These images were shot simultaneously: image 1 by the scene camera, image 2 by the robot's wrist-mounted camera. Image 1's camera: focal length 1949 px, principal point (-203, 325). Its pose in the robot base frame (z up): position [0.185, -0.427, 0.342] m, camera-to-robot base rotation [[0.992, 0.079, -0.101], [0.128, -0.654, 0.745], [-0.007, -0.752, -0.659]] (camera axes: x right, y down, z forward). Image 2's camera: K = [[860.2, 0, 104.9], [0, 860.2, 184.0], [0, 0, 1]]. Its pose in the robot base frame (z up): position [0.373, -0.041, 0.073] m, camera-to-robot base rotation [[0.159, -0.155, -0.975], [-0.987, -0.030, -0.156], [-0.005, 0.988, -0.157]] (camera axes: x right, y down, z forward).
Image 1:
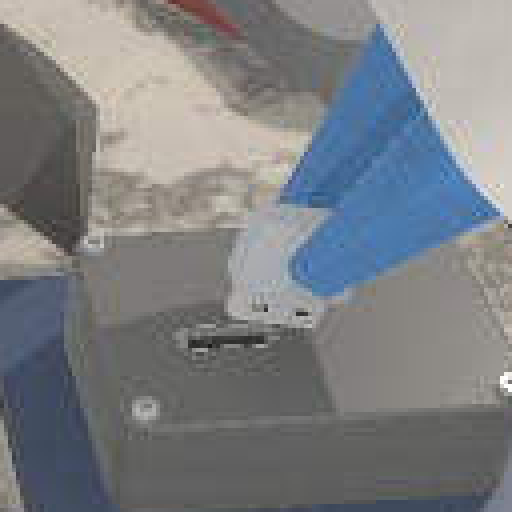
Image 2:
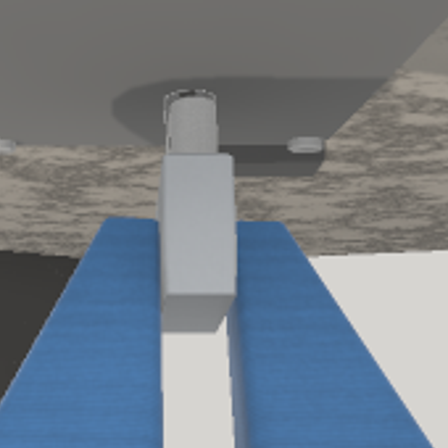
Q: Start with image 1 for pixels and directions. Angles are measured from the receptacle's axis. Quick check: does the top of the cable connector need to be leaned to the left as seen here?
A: Yes.
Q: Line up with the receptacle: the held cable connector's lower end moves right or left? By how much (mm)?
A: left, 9 mm
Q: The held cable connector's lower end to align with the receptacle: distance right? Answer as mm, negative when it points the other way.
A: -9
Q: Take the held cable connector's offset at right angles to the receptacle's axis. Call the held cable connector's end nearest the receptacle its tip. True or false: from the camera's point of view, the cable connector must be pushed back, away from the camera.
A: False
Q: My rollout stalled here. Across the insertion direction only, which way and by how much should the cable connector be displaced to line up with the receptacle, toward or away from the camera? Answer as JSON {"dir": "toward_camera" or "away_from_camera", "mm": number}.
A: {"dir": "toward_camera", "mm": 4}
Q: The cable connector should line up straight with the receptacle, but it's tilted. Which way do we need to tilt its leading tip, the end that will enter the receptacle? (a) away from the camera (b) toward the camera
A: a
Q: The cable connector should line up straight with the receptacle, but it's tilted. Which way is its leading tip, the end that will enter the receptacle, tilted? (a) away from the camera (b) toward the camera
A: b
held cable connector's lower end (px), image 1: (271, 315)
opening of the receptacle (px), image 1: (228, 336)
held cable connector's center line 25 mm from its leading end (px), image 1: (310, 232)
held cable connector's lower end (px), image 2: (188, 128)
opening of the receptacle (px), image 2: (187, 109)
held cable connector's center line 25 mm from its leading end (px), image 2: (193, 289)
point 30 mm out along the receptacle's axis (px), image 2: (189, 293)
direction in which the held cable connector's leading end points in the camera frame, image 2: [0.01, -0.93, 0.36]
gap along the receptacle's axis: 5 mm
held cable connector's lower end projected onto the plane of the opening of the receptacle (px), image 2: (188, 94)
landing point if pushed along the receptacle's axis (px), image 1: (267, 333)
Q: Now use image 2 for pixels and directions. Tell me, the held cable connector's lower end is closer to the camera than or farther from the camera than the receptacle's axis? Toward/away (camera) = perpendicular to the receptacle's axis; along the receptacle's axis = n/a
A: closer
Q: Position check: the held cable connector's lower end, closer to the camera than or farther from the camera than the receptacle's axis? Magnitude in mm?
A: closer, 9 mm
